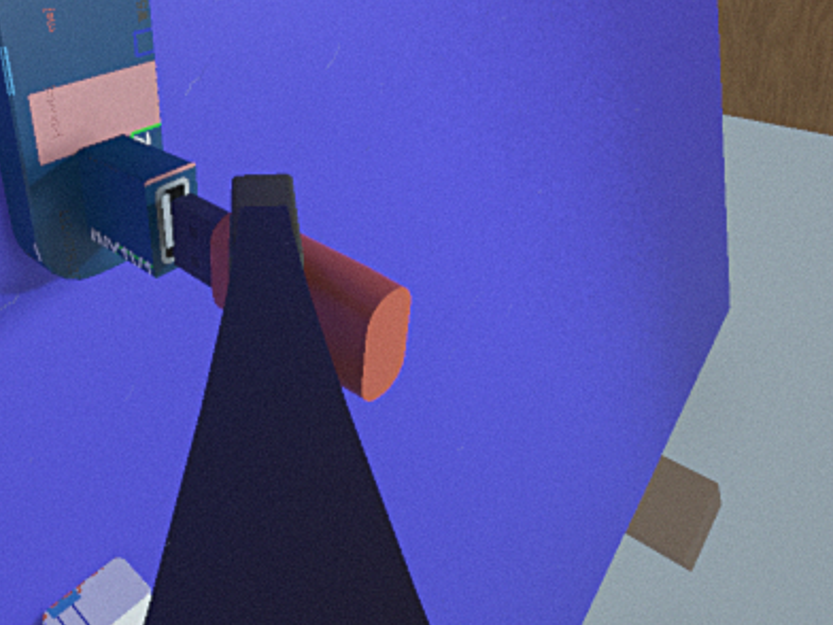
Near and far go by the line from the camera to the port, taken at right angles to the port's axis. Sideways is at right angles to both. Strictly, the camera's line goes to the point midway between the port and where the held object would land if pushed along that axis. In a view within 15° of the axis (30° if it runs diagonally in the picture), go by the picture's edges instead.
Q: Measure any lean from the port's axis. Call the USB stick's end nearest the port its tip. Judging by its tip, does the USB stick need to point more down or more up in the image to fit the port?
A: down
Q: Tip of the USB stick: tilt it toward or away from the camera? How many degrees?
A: Away, 2°
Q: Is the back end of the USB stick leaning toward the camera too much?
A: No
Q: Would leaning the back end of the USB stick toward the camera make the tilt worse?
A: No
